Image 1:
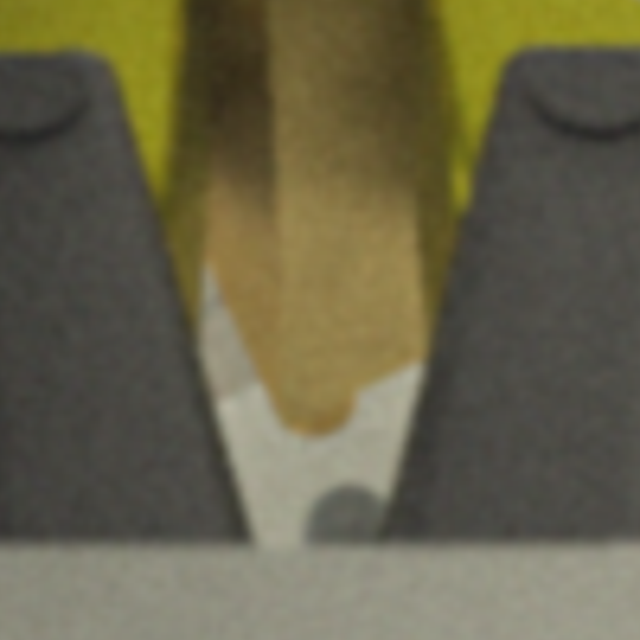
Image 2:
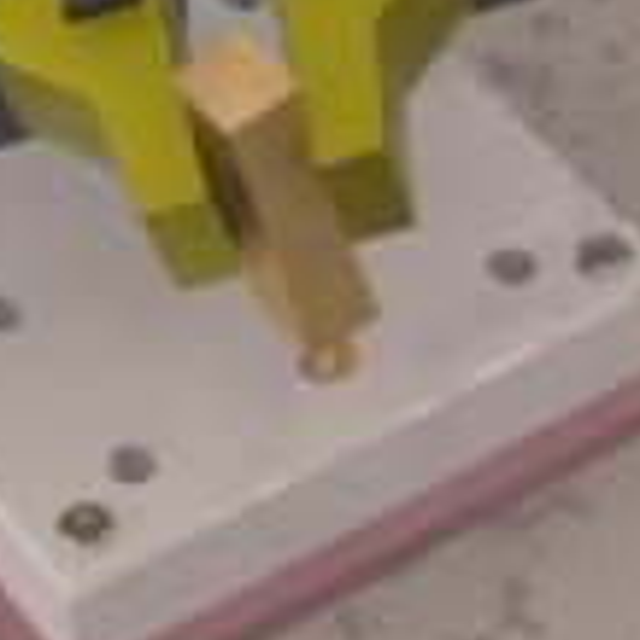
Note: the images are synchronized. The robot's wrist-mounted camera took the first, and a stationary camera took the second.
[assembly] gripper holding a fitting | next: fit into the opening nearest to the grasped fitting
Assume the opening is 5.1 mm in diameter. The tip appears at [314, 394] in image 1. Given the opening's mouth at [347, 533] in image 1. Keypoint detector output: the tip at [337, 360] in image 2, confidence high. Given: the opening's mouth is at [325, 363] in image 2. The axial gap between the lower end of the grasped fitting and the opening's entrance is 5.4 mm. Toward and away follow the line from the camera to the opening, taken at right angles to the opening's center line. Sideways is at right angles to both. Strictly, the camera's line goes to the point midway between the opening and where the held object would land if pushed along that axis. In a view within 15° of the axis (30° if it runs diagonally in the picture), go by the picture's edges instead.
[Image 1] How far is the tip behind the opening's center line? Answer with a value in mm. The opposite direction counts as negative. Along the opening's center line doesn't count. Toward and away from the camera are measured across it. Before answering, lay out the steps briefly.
Image 1: tip at [314, 394], opening at [347, 533]
Image 2: tip at [337, 360], opening at [325, 363]
Let g be the gap along the axis, d the offset away from image 1's camera, and s the offset to the right in image 1
s ≈ 1.1 mm
In image 1 it looks 6.4 mm out along the axis: 0.46 g + 0.89 d - 0.01 s = 6.4
In image 2 it looks 0.2 mm out along the axis: 0.66 g - 0.66 d - 0.36 s = 0.2
Solving: g = 5.3 mm, d = 4.4 mm
Final answer: 4.4
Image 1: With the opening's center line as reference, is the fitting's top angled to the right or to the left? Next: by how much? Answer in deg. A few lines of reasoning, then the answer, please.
Tip at [314, 394]
30 mm back along its center line: [307, 28]
If it were straight, that would be at [173, 41]
The difference has a component of 127.7 px to the right
At about 22.1 px/mm, that's 127.7 / 22.1 = 5.8 mm
Its top leans asin(5.8 / 30) = 11° that way, so its tip points to the left
Final answer: 11° right
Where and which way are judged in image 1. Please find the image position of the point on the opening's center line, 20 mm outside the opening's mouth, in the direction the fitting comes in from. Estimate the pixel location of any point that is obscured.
[261, 324]
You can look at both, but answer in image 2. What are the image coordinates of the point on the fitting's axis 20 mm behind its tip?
[288, 229]
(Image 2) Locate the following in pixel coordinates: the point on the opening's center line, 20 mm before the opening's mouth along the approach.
[319, 224]
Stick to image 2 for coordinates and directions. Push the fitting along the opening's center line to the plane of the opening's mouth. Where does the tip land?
[338, 396]
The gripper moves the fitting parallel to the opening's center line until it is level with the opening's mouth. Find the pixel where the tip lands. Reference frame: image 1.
[334, 446]
